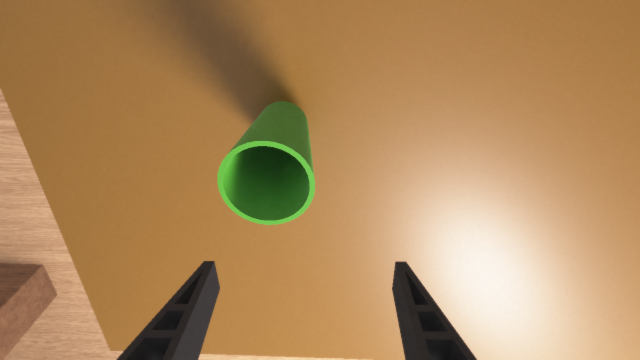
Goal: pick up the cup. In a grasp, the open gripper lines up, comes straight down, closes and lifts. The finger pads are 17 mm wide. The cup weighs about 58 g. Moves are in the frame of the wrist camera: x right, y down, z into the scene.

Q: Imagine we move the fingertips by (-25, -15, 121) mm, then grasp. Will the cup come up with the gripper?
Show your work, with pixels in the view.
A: Open fingertips: (230, 214) and (330, 214)
Their height above the table: 78 mm
Way in: clear.
Between the pads: nothing. They close 4 mm to the side of it.
Answer: No

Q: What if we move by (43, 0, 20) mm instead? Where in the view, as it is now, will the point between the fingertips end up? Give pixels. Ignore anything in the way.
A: (392, 264)

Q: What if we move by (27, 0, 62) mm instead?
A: (352, 248)

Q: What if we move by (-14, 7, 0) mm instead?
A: (272, 292)

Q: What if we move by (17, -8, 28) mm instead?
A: (340, 245)

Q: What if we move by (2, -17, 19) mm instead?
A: (310, 229)

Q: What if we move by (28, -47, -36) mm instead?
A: (382, 165)

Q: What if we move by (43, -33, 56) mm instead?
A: (380, 195)

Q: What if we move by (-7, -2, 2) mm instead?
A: (289, 270)
